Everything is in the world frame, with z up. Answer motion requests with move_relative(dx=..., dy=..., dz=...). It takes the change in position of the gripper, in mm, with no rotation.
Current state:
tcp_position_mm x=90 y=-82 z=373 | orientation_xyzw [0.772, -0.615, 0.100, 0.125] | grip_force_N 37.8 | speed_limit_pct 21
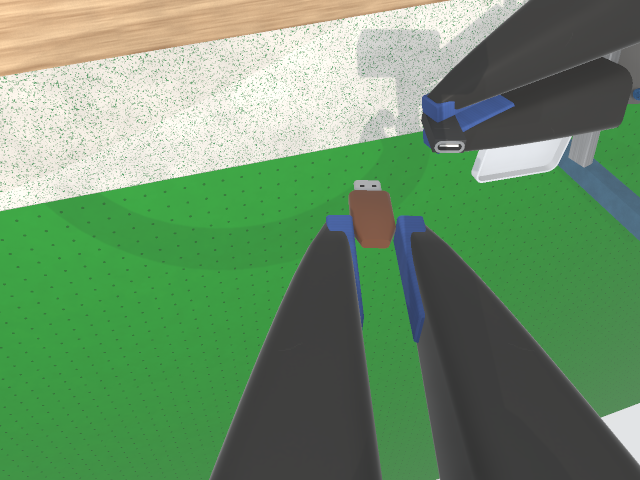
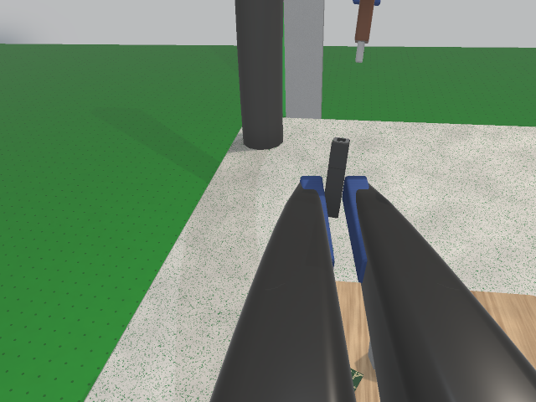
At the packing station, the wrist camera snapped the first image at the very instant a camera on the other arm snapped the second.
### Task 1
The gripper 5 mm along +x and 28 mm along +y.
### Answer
move_relative(dx=5, dy=28, dz=0)
